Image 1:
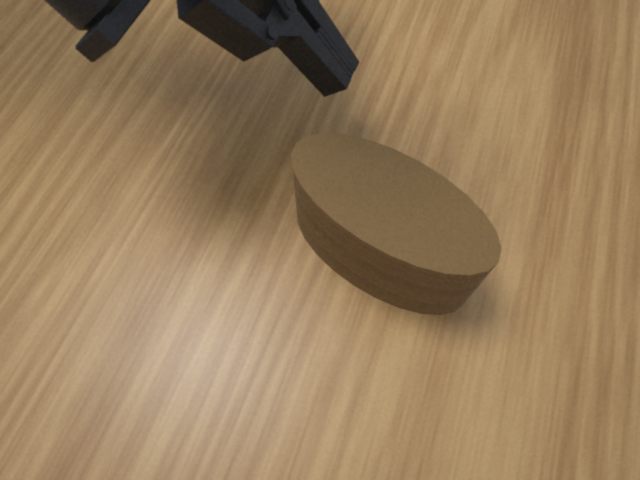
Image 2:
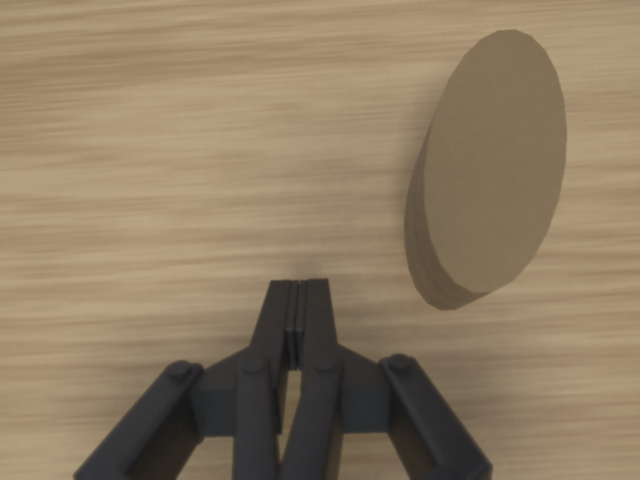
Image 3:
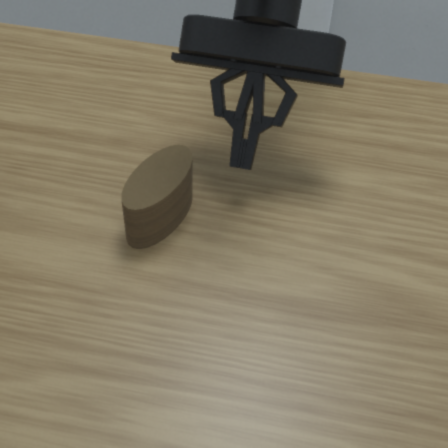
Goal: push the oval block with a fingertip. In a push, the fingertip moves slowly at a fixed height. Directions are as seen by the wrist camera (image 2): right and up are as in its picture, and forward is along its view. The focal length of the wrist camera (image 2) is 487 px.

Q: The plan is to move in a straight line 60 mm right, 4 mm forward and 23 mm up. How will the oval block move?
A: It slides, and turns counterclockwise by about 35° (seen from above).

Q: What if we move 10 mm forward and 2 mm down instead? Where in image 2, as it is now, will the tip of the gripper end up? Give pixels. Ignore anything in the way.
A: (301, 300)

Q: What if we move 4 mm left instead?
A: (286, 298)

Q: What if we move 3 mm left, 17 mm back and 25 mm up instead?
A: (287, 205)
